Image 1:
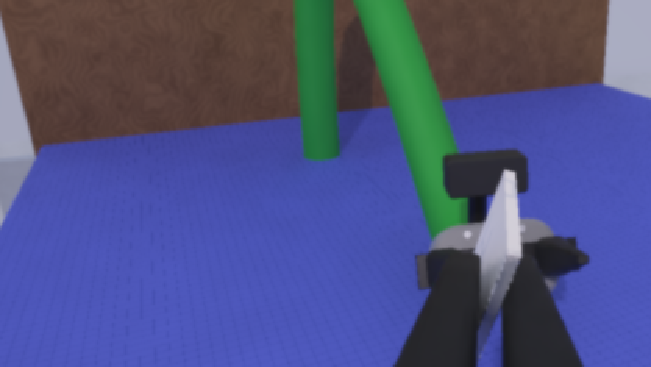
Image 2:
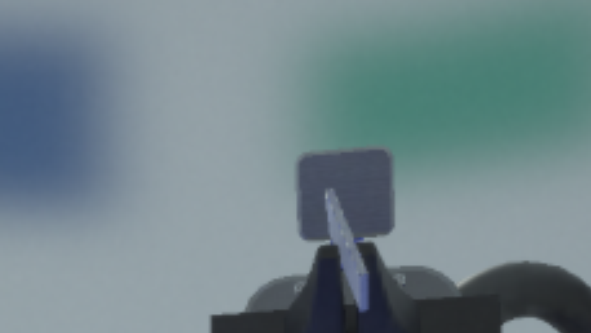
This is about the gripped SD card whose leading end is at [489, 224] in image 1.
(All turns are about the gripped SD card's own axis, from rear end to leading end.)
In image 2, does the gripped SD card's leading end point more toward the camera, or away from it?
Toward

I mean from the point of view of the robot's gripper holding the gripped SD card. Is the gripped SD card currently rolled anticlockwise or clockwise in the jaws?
Clockwise

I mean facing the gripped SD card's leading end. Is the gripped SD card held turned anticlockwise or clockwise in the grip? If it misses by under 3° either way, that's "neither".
Anticlockwise

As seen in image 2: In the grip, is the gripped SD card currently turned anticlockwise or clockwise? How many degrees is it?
Anticlockwise, 18°

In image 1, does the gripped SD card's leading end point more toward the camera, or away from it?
Away
